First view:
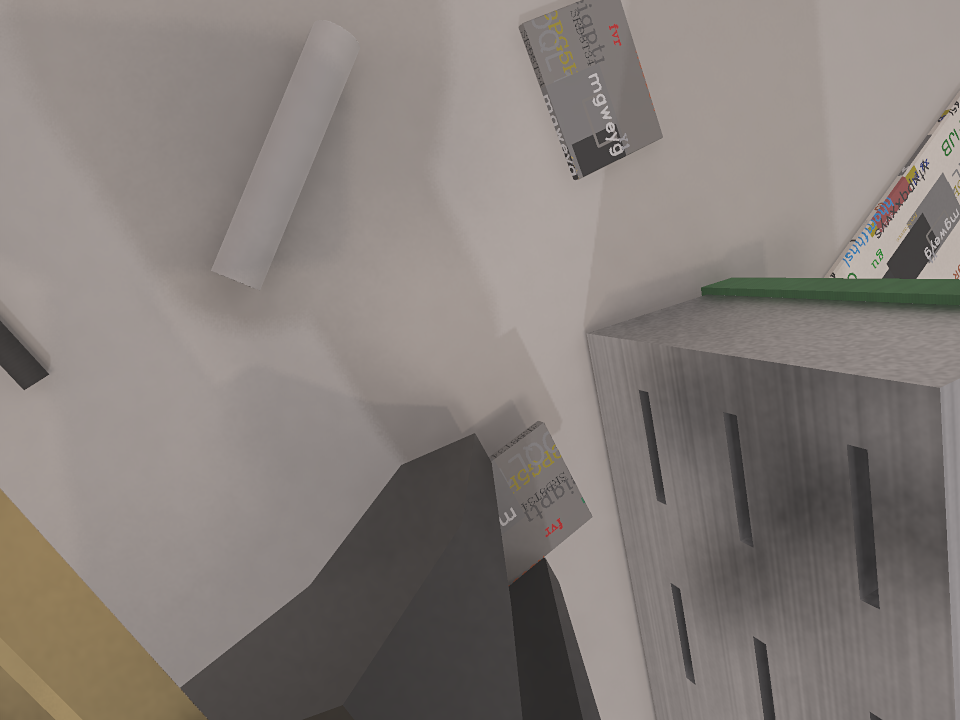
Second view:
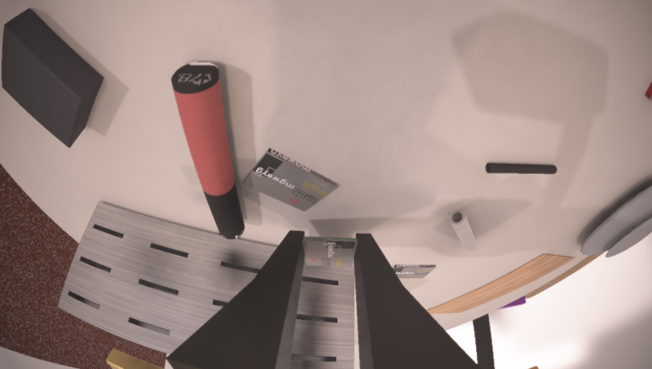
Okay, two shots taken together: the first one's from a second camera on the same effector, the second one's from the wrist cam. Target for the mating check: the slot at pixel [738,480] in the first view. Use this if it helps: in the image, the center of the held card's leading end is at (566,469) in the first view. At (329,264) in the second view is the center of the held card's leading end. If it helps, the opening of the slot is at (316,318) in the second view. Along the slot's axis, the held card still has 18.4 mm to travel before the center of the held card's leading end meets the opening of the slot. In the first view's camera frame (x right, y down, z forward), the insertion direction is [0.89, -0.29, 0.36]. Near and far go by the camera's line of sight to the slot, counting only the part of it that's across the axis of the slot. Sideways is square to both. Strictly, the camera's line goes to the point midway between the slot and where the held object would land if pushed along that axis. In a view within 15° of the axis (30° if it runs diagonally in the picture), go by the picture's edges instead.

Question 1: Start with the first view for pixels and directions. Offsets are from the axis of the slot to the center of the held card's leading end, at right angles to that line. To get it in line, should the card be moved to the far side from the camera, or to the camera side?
To the camera side, 23 mm.

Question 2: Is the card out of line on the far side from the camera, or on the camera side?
On the far side from the camera, 23 mm.

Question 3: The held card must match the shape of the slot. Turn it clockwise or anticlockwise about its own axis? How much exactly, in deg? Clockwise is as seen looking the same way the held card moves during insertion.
0°

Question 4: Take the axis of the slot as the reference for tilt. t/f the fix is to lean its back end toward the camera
true

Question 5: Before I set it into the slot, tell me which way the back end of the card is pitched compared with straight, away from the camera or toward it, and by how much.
Away from the camera by 7°
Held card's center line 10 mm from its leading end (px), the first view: (528,499)
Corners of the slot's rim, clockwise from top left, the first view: (723,411), (736,415), (753,547), (740,541)
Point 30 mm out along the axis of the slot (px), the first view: (595,548)
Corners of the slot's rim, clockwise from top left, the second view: (294,313), (337,317), (337,322), (293,318)
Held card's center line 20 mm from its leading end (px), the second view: (329,250)
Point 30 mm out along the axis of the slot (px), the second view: (332,308)
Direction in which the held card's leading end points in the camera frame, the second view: [-0.02, 0.61, 0.79]
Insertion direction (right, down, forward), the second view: [-0.29, 0.60, 0.75]
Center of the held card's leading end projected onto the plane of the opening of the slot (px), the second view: (320,275)
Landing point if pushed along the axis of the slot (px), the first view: (640,439)
